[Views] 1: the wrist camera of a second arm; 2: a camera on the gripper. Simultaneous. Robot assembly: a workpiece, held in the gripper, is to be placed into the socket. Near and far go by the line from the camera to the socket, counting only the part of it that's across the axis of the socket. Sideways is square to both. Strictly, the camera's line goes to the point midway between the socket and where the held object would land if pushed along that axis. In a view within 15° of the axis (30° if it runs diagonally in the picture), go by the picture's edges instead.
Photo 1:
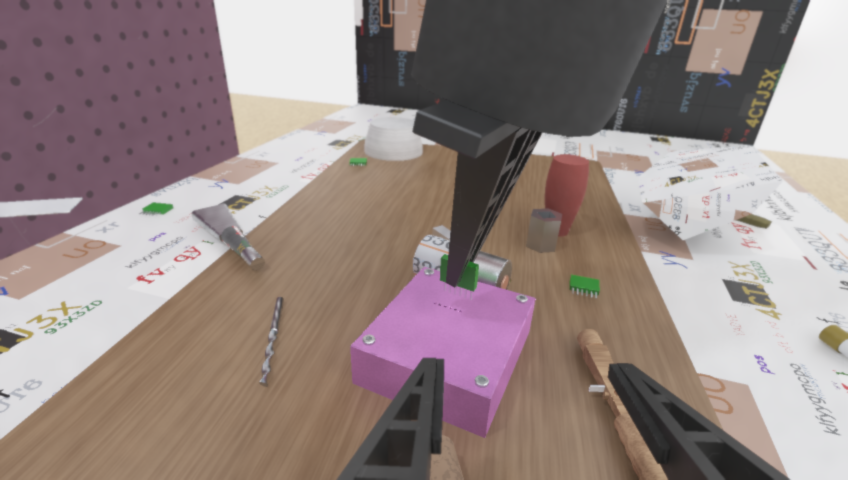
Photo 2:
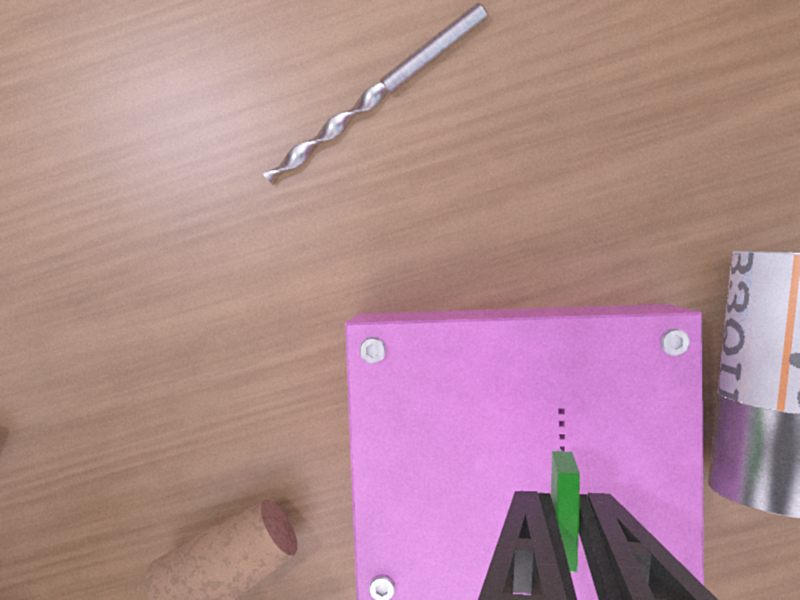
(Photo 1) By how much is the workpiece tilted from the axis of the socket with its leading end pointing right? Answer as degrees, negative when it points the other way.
0.9

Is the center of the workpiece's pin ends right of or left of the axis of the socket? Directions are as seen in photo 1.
right

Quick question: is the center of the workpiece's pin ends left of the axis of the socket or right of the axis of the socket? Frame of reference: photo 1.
right

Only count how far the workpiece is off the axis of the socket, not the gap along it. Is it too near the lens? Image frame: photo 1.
Yes

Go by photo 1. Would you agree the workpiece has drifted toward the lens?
Yes

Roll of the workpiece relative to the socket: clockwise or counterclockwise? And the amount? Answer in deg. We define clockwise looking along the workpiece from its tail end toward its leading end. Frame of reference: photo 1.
2.5 degrees clockwise

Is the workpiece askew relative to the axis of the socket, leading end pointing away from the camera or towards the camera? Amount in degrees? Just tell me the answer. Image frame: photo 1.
3.6 degrees away

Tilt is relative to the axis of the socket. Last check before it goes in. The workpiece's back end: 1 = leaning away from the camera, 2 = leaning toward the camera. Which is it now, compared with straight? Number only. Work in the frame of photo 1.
2
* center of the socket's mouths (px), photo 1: [447, 307]
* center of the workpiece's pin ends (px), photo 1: [457, 295]
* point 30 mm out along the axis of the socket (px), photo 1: [451, 250]
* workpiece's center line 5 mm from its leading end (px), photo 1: [458, 286]
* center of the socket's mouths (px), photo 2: [562, 443]
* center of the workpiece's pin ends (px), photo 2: [558, 484]
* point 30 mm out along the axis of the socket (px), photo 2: [592, 494]
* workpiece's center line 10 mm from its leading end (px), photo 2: [562, 504]
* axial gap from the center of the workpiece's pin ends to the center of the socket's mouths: 0.0100 m
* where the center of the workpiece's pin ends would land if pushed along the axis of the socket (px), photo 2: [550, 468]
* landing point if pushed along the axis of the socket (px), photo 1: [455, 313]

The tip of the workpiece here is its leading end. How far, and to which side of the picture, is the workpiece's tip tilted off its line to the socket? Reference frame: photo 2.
3.5° to the right

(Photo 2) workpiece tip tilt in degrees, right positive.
3.5
